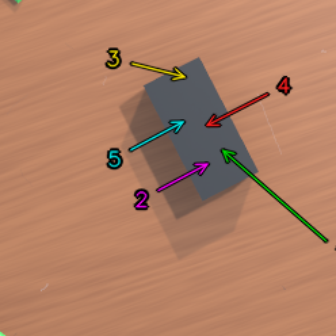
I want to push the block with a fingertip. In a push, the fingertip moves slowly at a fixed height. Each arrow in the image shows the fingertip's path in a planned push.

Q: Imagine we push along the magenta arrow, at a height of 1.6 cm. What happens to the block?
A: It slides, and turns counterclockwise by about 20° (seen from above).
